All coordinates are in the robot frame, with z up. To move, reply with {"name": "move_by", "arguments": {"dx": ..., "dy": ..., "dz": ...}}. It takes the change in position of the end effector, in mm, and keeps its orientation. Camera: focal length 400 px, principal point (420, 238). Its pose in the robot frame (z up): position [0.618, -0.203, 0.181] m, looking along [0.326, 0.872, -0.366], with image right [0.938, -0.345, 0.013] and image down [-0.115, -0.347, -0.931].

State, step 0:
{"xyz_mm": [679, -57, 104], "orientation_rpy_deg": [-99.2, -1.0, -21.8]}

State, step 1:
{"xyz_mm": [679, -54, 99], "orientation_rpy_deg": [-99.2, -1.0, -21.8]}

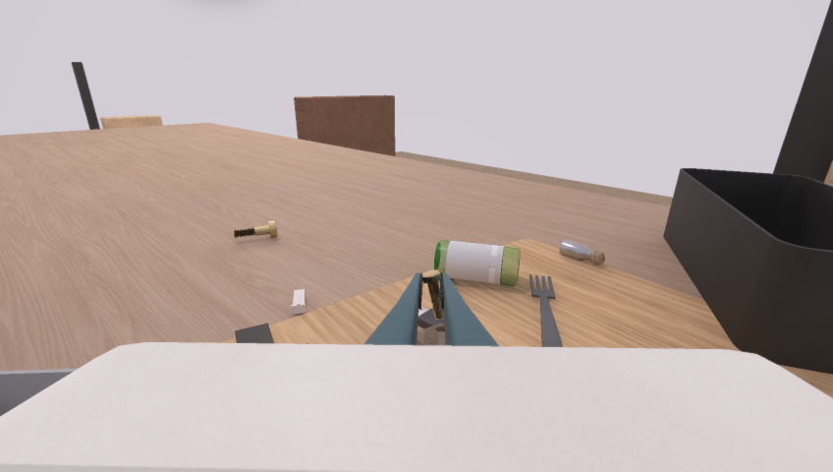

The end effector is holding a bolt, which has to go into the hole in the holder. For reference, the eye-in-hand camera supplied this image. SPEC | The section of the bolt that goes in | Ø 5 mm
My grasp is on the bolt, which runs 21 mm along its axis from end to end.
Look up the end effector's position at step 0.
[679, -57, 104]
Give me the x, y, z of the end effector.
[679, -54, 99]
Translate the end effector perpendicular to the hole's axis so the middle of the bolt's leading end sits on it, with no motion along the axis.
{"name": "move_by", "arguments": {"dx": -1, "dy": -3, "dz": 0}}
